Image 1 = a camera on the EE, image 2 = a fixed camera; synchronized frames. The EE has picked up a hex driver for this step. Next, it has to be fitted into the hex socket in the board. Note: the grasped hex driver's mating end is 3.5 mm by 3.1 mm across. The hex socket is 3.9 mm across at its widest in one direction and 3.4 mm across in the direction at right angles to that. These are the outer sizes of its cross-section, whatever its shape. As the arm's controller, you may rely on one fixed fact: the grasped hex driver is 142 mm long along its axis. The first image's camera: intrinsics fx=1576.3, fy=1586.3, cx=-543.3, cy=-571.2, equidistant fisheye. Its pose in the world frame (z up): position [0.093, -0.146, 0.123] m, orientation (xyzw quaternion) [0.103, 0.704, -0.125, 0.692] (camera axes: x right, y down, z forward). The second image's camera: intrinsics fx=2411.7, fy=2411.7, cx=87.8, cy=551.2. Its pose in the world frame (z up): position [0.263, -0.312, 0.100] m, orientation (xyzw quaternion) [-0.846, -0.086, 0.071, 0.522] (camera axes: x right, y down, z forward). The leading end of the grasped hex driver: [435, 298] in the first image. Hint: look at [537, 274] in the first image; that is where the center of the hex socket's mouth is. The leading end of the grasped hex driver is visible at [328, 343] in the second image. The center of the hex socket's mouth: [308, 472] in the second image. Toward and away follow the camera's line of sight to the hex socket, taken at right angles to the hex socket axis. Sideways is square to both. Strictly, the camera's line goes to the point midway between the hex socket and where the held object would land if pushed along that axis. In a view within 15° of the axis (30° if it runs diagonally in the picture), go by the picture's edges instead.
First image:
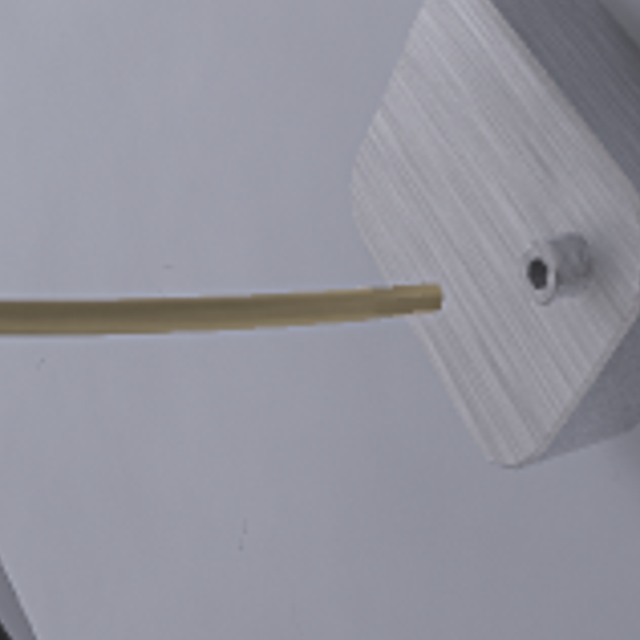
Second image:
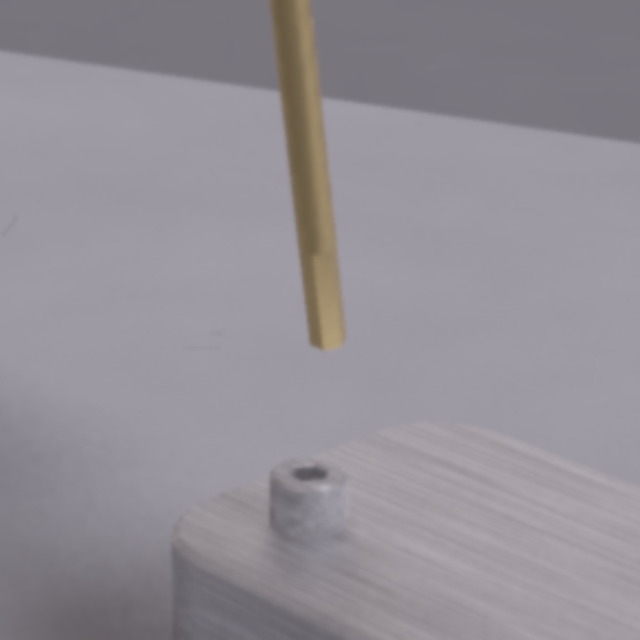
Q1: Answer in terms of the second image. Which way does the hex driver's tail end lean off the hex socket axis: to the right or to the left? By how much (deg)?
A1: left, 6°
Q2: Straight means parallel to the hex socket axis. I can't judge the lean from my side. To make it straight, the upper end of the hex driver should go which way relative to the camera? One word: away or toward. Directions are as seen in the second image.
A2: away
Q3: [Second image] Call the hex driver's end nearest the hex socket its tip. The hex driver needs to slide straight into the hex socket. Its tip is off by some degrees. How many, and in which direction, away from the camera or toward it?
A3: 7 degrees, away from the camera.
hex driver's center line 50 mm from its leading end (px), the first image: [32, 317]
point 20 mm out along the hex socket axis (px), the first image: [391, 309]
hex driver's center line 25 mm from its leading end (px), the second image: [300, 91]
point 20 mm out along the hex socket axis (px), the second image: [310, 273]
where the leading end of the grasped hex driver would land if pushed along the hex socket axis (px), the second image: [326, 471]
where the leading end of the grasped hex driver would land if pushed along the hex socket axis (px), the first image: [527, 275]
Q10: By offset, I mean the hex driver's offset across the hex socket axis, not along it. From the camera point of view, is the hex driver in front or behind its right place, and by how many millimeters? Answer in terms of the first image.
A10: Behind, 1.7 mm
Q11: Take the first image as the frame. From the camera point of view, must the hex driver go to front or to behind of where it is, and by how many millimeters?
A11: To front, 1.7 mm
